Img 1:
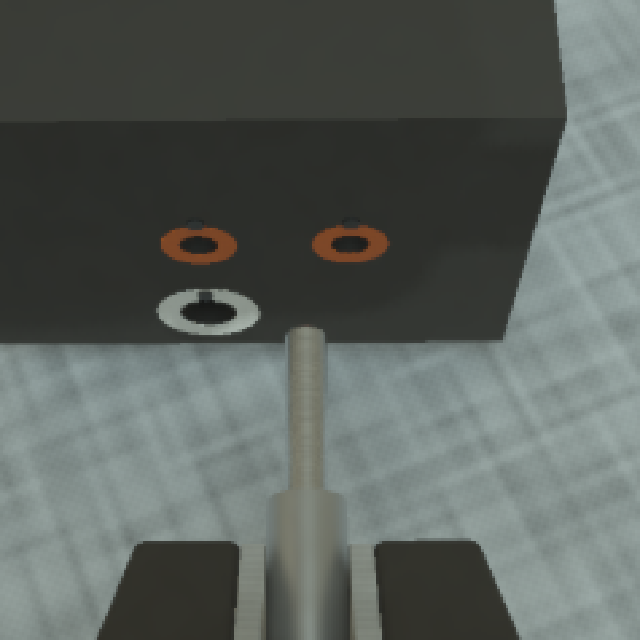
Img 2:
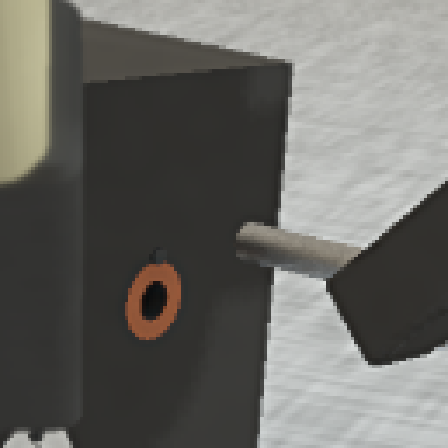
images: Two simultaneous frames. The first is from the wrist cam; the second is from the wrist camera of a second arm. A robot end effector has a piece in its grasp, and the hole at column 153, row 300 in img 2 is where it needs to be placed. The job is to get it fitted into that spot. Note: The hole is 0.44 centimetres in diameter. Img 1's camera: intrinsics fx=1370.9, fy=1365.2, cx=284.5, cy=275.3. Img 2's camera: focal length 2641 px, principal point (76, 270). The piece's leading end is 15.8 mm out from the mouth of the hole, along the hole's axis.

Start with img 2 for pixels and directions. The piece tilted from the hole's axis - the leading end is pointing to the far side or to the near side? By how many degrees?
0°
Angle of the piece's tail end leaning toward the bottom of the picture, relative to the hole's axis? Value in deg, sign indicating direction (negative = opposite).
-1
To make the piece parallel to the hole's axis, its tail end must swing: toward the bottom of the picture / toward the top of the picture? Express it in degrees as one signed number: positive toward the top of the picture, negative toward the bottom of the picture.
-1
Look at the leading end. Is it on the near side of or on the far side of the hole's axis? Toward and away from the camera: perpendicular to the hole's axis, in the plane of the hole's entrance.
Near side
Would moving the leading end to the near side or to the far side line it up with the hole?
Far side
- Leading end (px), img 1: (305, 330)
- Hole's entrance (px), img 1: (350, 244)
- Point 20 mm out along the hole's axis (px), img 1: (354, 410)
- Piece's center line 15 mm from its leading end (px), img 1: (306, 472)
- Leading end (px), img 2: (244, 240)
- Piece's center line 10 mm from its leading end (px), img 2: (321, 259)
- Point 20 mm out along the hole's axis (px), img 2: (298, 344)
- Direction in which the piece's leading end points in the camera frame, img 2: [-0.72, -0.19, 0.67]
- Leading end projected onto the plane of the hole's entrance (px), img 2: (129, 209)
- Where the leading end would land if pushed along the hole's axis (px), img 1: (304, 195)
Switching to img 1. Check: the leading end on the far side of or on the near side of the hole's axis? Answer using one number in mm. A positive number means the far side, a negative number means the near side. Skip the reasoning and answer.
-10.7
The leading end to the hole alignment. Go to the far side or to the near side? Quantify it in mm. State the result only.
Far side, 10.7 mm
